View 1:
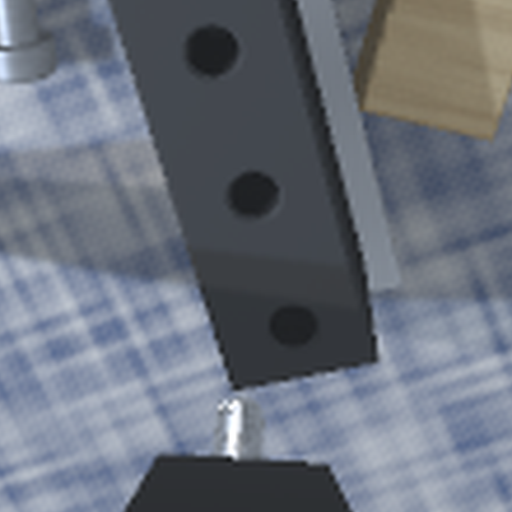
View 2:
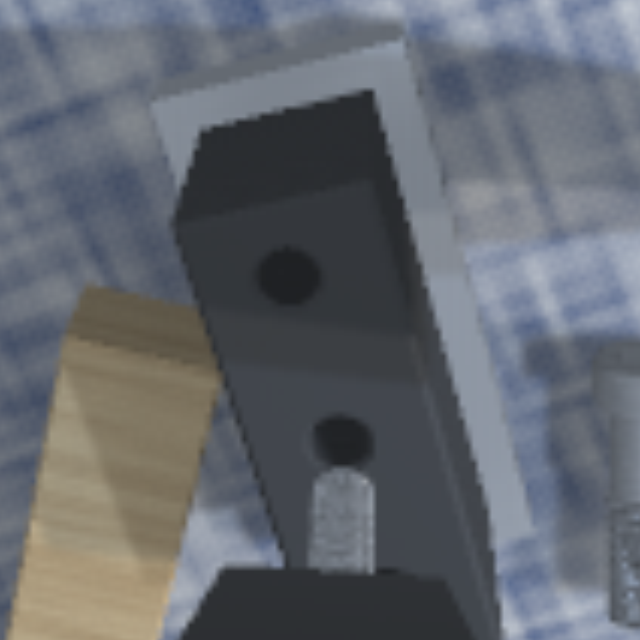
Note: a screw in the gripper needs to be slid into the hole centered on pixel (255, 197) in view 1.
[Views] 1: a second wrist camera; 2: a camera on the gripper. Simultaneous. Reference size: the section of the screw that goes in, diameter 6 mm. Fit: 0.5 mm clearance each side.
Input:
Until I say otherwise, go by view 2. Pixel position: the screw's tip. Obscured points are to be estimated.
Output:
[343, 493]

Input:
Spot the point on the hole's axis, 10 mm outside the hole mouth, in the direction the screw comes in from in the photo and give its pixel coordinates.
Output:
[337, 494]

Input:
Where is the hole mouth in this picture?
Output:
[339, 444]

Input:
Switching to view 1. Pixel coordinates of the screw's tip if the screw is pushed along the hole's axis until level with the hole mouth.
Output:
[247, 289]

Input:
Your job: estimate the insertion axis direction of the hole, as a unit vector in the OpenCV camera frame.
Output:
[0.07, -0.37, 0.93]

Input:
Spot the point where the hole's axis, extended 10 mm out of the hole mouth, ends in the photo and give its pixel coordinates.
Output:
[253, 228]

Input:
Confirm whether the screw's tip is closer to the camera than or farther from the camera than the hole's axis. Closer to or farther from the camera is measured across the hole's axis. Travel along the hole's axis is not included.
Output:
Farther

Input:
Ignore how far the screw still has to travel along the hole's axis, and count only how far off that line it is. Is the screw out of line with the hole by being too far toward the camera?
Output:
No

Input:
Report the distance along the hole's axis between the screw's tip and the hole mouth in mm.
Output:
31.4 mm

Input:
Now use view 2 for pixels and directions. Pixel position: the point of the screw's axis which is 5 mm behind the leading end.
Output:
[342, 527]

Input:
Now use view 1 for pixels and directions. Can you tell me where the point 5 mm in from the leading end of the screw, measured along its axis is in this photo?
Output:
[238, 440]

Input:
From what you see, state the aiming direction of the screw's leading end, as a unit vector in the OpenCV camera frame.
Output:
[0.08, -0.33, 0.94]

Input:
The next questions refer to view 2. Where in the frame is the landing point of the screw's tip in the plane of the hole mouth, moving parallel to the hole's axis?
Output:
[349, 333]

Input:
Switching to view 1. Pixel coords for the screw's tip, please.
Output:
[240, 416]
